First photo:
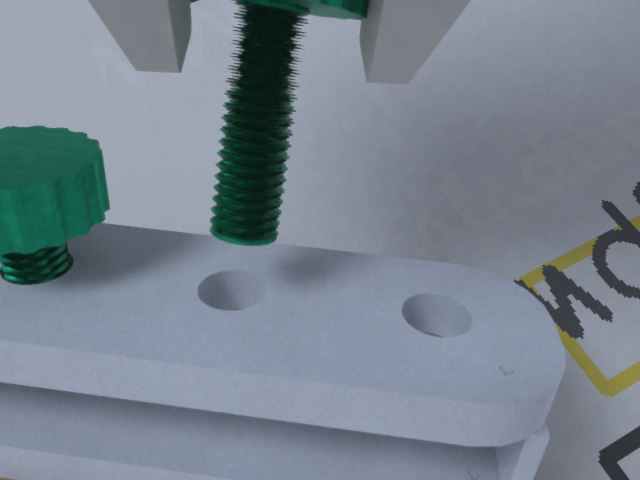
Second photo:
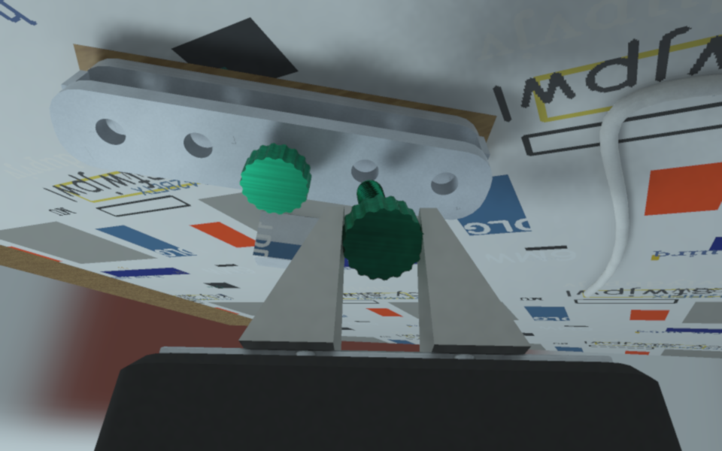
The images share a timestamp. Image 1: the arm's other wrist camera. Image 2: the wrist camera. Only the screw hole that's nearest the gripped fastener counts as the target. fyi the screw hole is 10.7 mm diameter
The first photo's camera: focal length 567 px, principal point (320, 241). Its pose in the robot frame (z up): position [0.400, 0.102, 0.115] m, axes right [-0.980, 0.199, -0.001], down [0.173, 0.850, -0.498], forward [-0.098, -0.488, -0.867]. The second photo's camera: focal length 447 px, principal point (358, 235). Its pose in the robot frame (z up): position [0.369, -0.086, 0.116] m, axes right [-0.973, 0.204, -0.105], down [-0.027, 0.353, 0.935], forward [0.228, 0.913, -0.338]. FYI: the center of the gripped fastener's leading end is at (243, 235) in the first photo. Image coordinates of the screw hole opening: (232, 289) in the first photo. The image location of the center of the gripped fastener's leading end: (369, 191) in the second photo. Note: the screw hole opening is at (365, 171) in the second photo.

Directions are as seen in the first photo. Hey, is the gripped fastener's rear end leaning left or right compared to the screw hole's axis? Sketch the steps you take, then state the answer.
Tip at (243, 235)
30 mm back along its center line: (271, 12)
If it were straight, that would be at (242, 12)
The difference has a component of 31.8 px right
At about 8.29 px/mm, that's 31.8 / 8.29 = 3.8 mm
Its rear end leans asin(3.8 / 30) = 7° that way, so its tip points left
Final answer: right
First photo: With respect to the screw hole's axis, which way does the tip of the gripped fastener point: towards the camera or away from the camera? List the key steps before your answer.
If it were straight, the gripped fastener would be seen about 59° from end-on
It's seen about 72° from end-on
Its rear end leans 72 - 59 = 13° away from the camera, so its tip points towards the camera
Final answer: towards
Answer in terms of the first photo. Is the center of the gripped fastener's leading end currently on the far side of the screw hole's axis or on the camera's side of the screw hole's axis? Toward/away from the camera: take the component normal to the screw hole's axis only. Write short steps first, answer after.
The first photo: tip at (243, 235), screw hole at (232, 289)
The second photo: tip at (369, 191), screw hole at (365, 171)
Let g be the gap along the axis, d the offset away from the first photo's camera, and s the offset to the right in the first photo
s ≈ 1.7 mm
In the first photo it looks 7.7 mm out along the axis: 0.81 g + 0.59 d - 0.01 s = 7.7
In the second photo it looks 7.3 mm out along the axis: 0.54 g - 0.84 d - 0.09 s = 7.3
Solving: g = 10.9 mm, d = -1.9 mm
Final answer: camera's side
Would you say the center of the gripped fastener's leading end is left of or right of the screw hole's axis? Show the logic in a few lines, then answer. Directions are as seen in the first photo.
Tip at (243, 235), screw hole at (232, 289)
Gap along the axis ≈ 10.9 mm
Pushed straight in, it lands at (243, 296)
Its miss has a component of 11.3 px right
Scale that way ≈ 6.56 px/mm
Offset = 11.3 / 6.56 = 1.7 mm
Final answer: right
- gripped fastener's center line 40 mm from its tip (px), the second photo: (383, 244)
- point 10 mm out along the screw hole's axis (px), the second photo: (364, 186)
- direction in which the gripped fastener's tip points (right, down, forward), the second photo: [-0.08, -0.47, 0.88]
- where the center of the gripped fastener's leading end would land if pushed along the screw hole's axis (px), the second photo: (369, 175)
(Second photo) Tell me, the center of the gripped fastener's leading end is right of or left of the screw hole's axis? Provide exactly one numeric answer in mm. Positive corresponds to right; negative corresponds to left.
+1.9
